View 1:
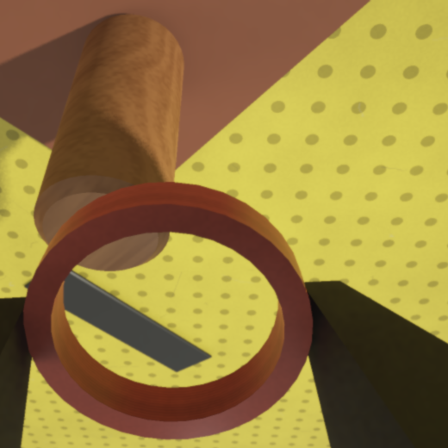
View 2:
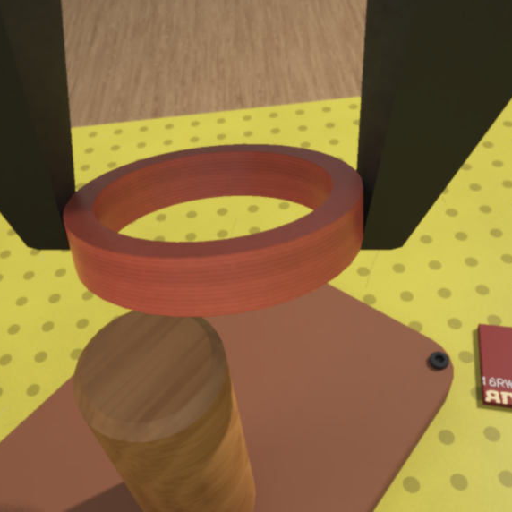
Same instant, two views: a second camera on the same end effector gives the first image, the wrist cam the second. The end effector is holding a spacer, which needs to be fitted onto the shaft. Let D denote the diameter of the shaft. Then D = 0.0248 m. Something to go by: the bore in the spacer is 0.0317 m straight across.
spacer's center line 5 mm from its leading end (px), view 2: (214, 206)
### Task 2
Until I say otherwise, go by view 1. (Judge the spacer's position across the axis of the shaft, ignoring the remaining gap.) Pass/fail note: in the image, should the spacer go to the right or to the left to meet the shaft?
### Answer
To the left
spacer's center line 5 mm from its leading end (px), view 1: (168, 325)
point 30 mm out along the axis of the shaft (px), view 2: (92, 228)
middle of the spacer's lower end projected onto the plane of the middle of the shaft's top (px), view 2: (233, 321)
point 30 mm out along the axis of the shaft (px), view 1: (71, 386)
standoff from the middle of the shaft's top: 19.5 mm
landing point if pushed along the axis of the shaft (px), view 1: (177, 211)
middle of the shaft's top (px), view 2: (146, 361)
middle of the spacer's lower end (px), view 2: (218, 239)
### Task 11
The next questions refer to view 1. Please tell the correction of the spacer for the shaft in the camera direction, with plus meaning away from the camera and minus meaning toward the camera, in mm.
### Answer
+8.5 mm
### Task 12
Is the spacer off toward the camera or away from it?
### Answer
toward
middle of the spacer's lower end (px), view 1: (170, 305)
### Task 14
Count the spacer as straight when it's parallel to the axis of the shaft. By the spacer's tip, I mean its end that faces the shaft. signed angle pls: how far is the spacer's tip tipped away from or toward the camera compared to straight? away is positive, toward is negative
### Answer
+20°
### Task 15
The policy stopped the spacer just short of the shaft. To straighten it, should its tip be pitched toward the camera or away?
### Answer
Its tip should be pitched toward the camera.
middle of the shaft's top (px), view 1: (100, 235)
